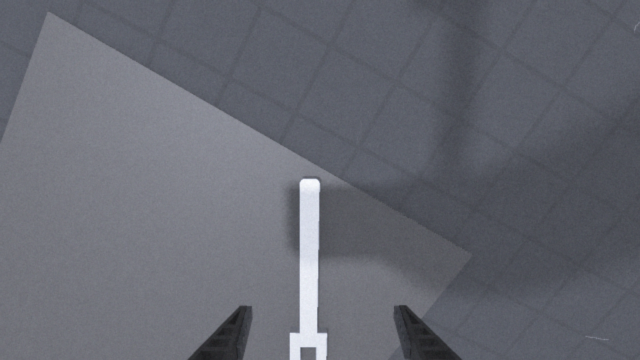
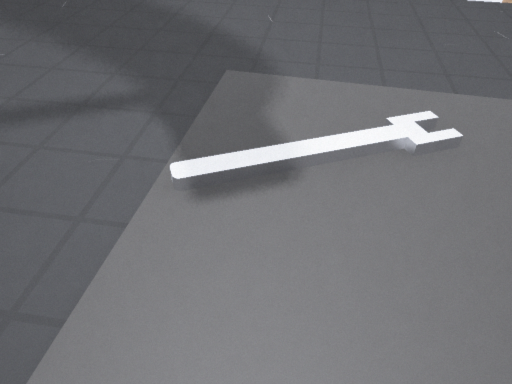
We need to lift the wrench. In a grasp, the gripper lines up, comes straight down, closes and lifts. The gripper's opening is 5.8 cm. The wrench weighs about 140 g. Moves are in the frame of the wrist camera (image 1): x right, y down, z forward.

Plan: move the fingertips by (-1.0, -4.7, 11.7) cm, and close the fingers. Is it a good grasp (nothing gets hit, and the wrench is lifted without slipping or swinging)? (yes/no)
yes

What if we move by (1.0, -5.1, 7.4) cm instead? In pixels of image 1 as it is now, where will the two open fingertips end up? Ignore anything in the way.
(289, 184) and (387, 184)

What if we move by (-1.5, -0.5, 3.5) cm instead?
(234, 279) and (350, 279)
